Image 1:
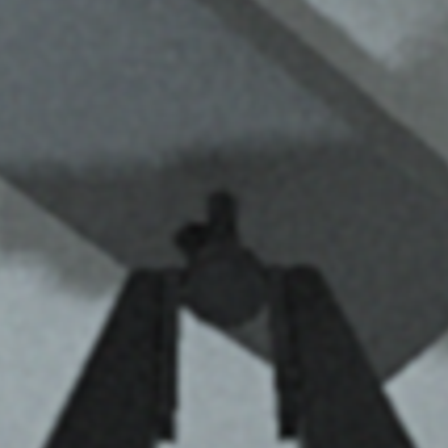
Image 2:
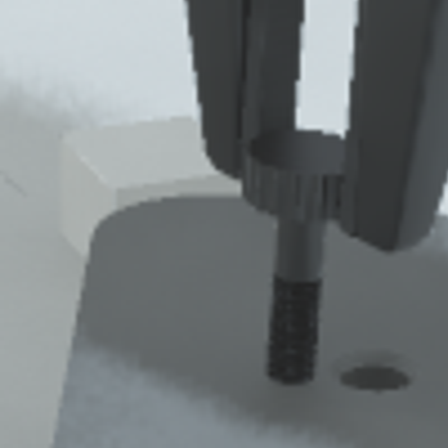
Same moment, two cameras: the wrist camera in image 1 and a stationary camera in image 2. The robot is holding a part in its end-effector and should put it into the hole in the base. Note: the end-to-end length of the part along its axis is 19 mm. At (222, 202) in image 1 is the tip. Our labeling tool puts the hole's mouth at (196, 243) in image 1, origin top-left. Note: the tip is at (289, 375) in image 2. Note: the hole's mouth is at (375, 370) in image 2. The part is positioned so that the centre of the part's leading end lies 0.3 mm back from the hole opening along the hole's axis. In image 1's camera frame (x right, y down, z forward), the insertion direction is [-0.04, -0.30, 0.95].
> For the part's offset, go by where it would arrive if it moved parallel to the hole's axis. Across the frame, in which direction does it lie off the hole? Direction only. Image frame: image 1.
right

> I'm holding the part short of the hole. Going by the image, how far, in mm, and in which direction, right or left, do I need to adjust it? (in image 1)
3.6 mm, left

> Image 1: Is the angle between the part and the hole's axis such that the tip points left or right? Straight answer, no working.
right

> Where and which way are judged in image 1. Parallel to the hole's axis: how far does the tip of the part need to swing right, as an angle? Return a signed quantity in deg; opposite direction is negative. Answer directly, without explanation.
-3

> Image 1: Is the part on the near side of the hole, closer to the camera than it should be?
Yes

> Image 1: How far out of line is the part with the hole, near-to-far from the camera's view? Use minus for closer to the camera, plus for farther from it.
-5.9 mm
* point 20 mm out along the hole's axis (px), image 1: (202, 340)
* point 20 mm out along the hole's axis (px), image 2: (381, 133)
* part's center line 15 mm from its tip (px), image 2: (304, 198)
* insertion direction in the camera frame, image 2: [0.00, 0.93, 0.36]
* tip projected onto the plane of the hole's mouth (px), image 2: (289, 378)
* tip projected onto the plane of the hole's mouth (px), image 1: (222, 201)
